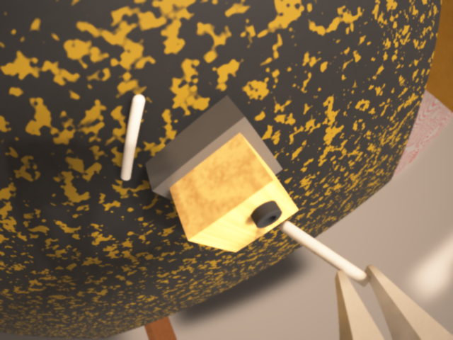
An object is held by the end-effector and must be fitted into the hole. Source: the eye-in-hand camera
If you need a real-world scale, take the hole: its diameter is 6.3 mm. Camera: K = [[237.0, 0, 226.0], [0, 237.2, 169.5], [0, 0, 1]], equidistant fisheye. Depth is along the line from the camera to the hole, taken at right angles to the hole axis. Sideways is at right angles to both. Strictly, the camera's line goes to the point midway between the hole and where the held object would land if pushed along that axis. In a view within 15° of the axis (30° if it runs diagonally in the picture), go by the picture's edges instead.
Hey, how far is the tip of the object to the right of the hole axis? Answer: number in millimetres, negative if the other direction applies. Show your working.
Tip at (281, 223), hole at (269, 220)
Gap along the axis ≈ 2.0 mm
Pushed straight in, it lands at (278, 219)
Its miss has a component of 7.9 px right
Scale that way ≈ 2.31 px/mm
Offset = 7.9 / 2.31 = 3.4 mm
Answer: +3.4

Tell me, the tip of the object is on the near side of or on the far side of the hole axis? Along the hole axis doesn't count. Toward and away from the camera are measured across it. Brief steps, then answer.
Tip at (281, 223), hole at (269, 220)
Gap along the axis ≈ 2.0 mm
Pushed straight in, it lands at (278, 219)
Its miss has a component of 4.6 px to the far side
Scale that way ≈ 0.78 px/mm
Offset = 4.6 / 0.78 = 5.9 mm
Answer: Far side

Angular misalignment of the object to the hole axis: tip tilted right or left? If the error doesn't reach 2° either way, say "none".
Left

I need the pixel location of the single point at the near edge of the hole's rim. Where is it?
(268, 217)

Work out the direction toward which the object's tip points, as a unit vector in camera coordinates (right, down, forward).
[-0.74, -0.49, 0.46]

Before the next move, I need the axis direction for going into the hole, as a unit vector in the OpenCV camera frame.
[-0.40, -0.70, 0.59]

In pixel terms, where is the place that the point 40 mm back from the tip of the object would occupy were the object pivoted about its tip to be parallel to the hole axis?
(328, 302)
